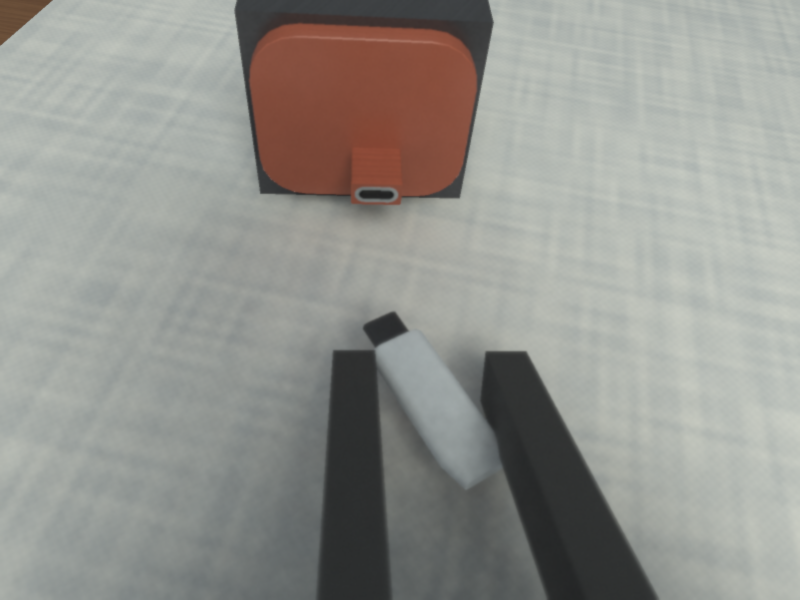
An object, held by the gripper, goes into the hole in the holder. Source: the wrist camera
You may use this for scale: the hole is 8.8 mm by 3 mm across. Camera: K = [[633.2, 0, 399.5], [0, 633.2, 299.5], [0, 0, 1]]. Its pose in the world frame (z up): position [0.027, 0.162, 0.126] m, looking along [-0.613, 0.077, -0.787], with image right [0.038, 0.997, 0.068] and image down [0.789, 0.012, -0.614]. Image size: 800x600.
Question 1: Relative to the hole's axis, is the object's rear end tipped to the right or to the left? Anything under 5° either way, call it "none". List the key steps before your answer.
Leading end at [378, 319]
30 mm back along its center line: [456, 432]
If it were straight, that would be at [381, 449]
The difference has a component of 76.3 px to the right
At about 5.25 px/mm, that's 76.3 / 5.25 = 14.5 mm
Its rear end leans asin(14.5 / 30) = 29° that way, so its leading end points to the left
Final answer: Right
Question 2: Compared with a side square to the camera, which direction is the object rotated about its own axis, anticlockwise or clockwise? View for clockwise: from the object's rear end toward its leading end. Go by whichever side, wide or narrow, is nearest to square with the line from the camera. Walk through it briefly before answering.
Across its leading end, its midline runs from [362, 327] to [395, 312]
Square to the camera, that would run from [363, 330] to [394, 309]
So it's rolled about 21° clockwise
Final answer: Clockwise
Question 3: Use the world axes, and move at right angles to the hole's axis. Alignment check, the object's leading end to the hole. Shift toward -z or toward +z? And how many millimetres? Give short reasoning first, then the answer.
Move to the right ≈ 0.1 mm, along [0.00, 1.00, 0.06]
Move away from the viewer ≈ -2.8 mm, along [0.00, 0.06, -1.00]
z: 0.1 × 0.06 + -2.8 × -1.0 = 2.8 mm
Final answer: 2.8 mm +z
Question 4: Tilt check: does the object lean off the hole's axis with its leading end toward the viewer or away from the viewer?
Toward
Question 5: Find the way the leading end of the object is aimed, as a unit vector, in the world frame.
[-0.87, -0.49, 0.03]
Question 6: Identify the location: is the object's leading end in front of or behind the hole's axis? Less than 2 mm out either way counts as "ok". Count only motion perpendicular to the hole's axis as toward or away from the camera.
Behind
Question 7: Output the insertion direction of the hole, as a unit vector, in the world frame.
[-1.00, 0.00, 0.00]
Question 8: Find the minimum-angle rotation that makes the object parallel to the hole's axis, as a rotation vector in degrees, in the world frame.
[0, -2, -29]
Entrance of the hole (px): [376, 194]
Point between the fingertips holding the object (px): [428, 373]
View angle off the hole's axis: 43°
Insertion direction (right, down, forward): [-0.04, -0.79, 0.61]
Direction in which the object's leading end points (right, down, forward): [-0.52, -0.71, 0.47]
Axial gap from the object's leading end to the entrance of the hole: 36.3 mm
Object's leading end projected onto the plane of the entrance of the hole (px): [376, 202]
